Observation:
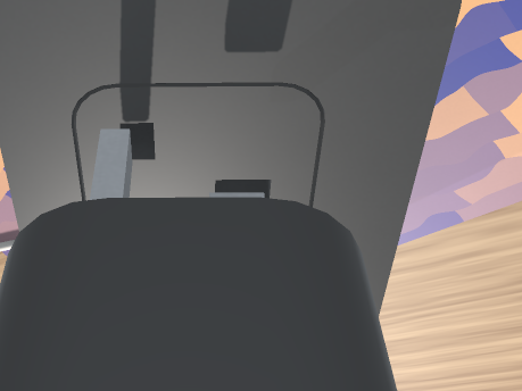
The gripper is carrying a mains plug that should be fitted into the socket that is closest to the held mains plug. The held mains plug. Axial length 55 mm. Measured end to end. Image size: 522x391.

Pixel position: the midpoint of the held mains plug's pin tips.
x=185, y=200
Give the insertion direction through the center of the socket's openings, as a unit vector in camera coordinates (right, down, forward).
[0.00, -0.62, 0.79]
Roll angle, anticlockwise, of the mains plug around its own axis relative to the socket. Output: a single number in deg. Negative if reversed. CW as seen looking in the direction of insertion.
0
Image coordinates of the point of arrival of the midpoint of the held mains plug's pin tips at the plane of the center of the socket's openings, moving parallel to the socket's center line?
x=185, y=155
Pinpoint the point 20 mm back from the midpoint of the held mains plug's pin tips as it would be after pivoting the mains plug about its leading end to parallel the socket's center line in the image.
x=186, y=312
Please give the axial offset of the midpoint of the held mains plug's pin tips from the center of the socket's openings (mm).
10
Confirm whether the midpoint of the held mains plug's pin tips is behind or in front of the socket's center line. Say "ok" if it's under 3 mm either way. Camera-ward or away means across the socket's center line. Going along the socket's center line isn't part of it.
In front
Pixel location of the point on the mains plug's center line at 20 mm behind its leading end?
x=185, y=312
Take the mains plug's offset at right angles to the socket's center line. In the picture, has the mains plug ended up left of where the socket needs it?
Yes
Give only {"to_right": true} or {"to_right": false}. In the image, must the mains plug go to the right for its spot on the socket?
{"to_right": true}
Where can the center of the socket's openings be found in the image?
x=197, y=191
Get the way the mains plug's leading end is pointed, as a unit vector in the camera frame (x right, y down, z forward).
[0.01, -0.62, 0.79]
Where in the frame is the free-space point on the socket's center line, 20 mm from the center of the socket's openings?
x=199, y=287
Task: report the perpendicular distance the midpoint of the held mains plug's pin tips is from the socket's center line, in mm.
8
